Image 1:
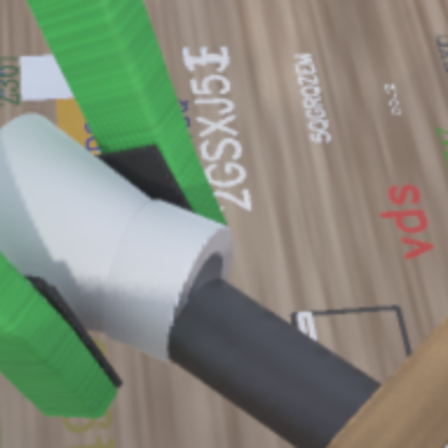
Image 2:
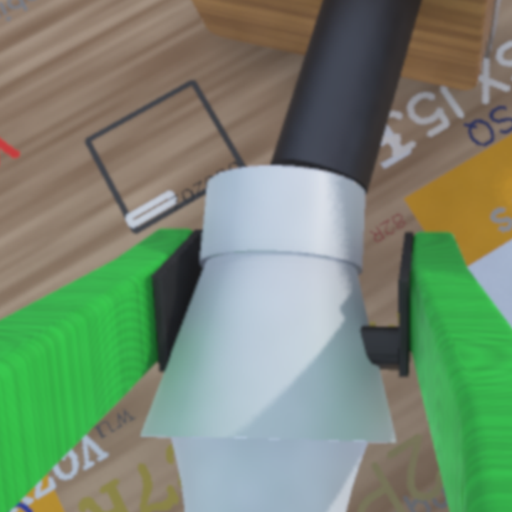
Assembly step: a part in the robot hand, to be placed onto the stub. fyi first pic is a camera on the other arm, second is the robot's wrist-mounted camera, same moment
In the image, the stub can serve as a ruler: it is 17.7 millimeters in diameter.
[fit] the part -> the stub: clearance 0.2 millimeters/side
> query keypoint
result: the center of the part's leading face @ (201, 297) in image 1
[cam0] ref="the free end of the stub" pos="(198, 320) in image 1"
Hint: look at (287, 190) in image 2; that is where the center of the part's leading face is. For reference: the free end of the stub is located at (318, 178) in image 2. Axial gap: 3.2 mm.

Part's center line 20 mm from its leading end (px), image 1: (108, 259)
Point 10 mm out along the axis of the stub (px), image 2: (302, 232)
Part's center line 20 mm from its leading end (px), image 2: (279, 303)
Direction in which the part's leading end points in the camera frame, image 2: [0.02, -0.96, 0.30]
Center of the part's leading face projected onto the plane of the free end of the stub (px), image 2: (292, 173)
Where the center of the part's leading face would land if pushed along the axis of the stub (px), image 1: (214, 306)
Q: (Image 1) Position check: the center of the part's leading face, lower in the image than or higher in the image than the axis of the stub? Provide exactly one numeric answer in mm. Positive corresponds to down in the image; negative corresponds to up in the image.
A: -3.9
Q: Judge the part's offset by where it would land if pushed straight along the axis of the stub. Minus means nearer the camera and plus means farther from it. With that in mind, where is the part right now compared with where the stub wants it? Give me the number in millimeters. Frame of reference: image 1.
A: +3.1 mm
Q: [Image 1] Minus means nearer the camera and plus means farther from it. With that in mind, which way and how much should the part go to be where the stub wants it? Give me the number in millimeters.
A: -3.1 mm
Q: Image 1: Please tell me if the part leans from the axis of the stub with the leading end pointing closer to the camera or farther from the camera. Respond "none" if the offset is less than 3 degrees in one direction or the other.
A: Farther
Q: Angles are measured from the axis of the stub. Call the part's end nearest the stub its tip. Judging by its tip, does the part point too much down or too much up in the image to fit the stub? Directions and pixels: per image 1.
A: up
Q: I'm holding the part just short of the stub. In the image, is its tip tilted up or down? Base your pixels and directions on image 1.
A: Up
